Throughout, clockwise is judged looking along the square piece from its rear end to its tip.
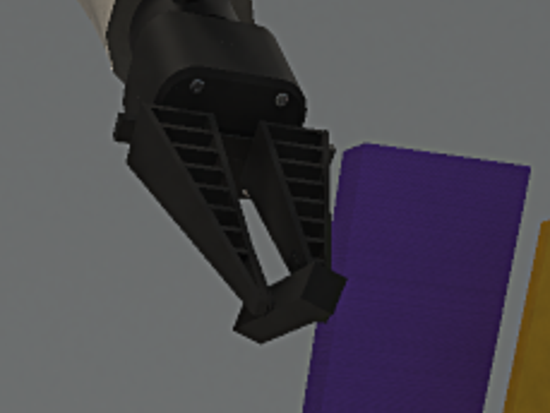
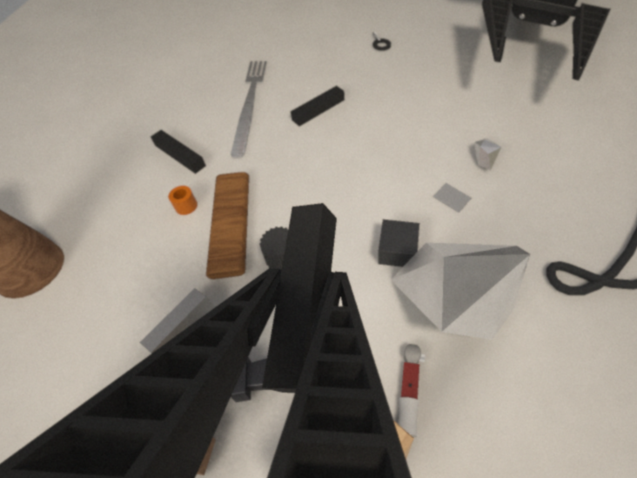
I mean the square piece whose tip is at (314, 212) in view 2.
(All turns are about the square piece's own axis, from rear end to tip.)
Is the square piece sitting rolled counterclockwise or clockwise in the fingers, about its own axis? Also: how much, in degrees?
Counterclockwise, 19 degrees

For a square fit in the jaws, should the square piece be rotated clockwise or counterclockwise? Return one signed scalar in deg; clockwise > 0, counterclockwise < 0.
+19
